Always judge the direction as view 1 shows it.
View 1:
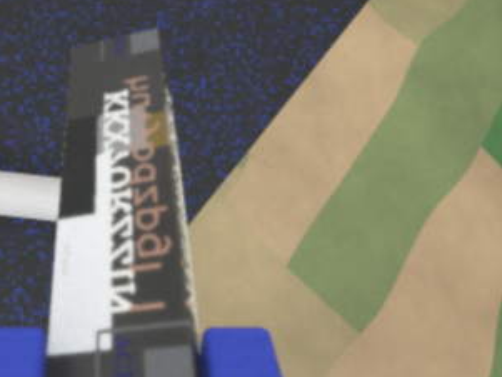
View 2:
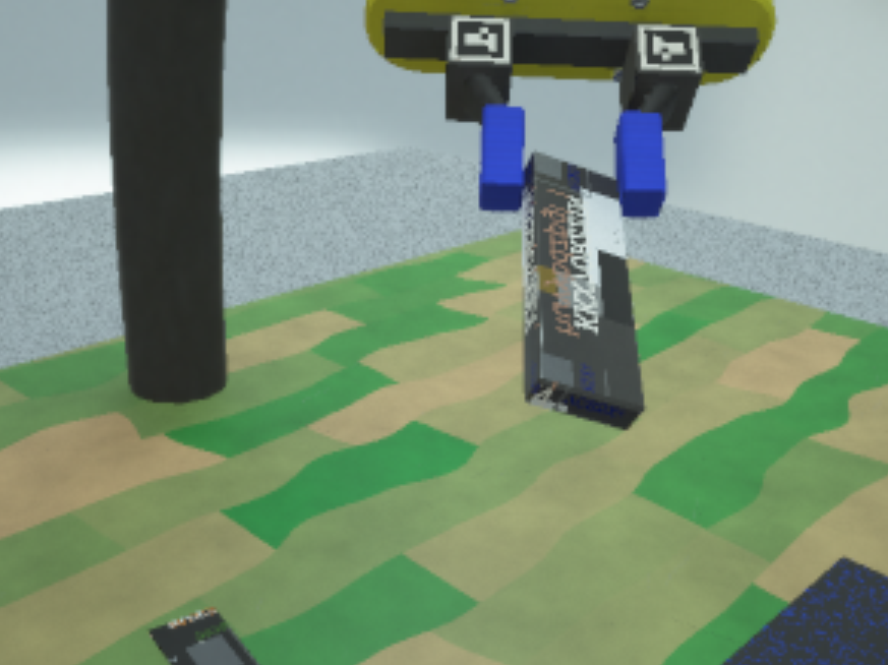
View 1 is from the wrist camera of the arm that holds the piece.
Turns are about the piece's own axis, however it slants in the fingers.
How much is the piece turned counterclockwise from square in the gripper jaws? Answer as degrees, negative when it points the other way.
18
